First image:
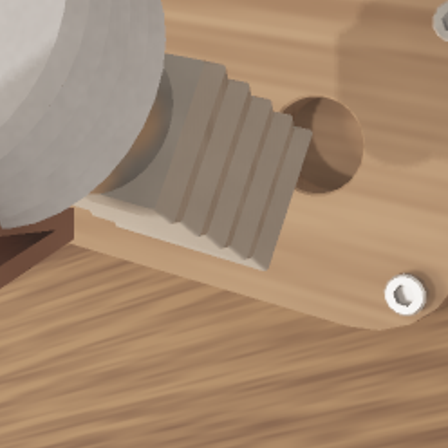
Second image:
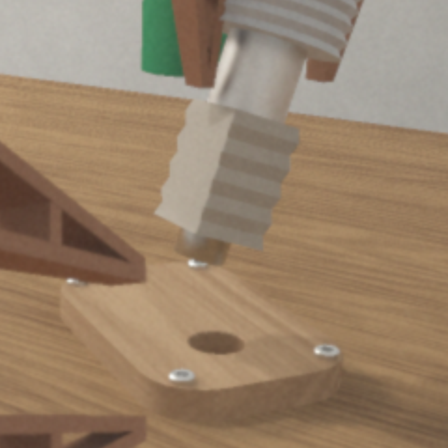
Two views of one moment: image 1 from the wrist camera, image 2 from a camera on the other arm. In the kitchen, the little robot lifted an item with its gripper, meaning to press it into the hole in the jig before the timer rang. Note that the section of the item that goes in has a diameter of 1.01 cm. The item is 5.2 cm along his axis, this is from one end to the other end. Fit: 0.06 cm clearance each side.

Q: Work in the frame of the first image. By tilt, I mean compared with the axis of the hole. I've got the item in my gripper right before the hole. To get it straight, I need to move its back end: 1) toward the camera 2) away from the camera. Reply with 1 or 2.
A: 2

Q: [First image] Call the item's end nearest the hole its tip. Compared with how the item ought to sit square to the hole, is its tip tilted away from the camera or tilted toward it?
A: Away from the camera

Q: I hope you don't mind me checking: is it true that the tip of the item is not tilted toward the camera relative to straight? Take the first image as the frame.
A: Yes

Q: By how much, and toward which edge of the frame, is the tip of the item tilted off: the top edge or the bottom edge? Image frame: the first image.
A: 19° toward the bottom edge

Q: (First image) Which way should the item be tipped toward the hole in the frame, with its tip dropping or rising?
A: rising

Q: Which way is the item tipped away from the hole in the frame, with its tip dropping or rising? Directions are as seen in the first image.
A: dropping

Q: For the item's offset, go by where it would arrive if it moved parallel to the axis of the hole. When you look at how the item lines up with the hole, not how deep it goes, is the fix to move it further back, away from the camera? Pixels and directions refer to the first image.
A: No

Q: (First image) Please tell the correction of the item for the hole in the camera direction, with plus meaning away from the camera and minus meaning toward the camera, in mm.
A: -2.6 mm

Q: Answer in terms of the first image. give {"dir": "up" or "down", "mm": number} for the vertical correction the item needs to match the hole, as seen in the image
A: {"dir": "up", "mm": 3.7}

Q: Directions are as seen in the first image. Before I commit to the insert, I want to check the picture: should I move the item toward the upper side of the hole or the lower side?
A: Move it toward the upper side in the picture.
